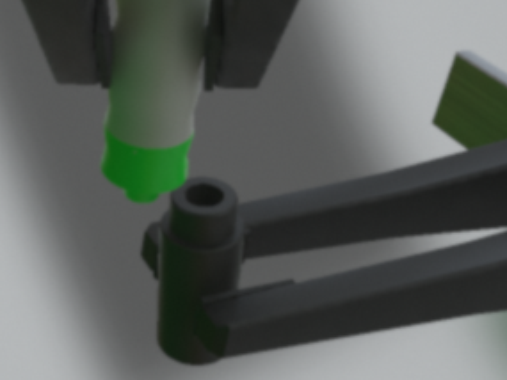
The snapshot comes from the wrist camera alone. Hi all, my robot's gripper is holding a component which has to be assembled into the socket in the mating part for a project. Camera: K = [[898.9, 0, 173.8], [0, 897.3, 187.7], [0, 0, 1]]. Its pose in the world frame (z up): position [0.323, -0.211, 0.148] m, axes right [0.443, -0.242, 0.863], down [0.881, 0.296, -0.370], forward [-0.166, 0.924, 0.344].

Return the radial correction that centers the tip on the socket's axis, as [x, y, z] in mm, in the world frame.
[4.3, -1.9, 8.8]
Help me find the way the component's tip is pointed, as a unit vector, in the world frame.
[0.56, 0.80, -0.19]
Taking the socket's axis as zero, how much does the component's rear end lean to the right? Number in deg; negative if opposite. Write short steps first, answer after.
Tip at (141, 193)
30 mm back along its center line: (160, 20)
If it were straight, that would be at (143, 18)
The difference has a component of 17.5 px to the right
At about 7.19 px/mm, that's 17.5 / 7.19 = 2.4 mm
Its rear end leans asin(2.4 / 30) = 5° that way, so its tip points to the left
Final answer: 5
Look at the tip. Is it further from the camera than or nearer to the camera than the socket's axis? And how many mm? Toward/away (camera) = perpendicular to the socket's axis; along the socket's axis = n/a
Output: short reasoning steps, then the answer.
Tip at (141, 193), socket at (204, 194)
Gap along the axis ≈ 0.4 mm
Pushed straight in, it lands at (141, 195)
Its miss has a component of 2.3 px nearer to the camera
Scale that way ≈ 3.68 px/mm
Offset = 2.3 / 3.68 = 0.6 mm
Final answer: nearer, 0.6 mm
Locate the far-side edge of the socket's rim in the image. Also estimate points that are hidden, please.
(203, 183)
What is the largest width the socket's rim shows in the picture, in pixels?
40 px
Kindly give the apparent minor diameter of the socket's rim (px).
23 px
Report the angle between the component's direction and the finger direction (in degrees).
39°
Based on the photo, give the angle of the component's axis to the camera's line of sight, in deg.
54°
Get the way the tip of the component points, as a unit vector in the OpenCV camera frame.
[-0.11, 0.80, 0.58]
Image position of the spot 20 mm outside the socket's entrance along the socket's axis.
(210, 84)
